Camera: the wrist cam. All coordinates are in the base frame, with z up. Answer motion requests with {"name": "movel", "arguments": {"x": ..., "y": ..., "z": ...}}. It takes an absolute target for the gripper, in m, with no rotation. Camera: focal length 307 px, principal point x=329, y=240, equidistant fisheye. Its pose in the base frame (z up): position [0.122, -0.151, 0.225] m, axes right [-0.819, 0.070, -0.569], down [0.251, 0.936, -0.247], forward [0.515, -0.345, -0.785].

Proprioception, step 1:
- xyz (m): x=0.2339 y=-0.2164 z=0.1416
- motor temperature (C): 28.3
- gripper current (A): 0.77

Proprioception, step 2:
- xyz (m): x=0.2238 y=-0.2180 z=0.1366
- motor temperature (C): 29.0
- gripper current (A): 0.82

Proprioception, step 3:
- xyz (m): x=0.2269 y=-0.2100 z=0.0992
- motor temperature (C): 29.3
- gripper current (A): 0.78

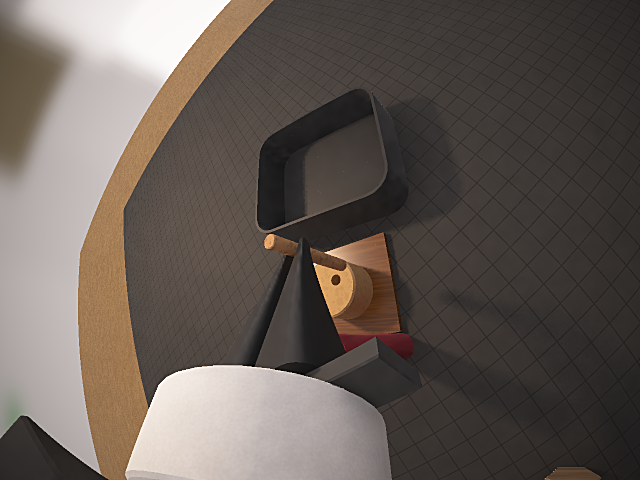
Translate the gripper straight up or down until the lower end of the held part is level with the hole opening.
{"name": "movel", "arguments": {"x": 0.2269, "y": -0.2100, "z": 0.0783}}
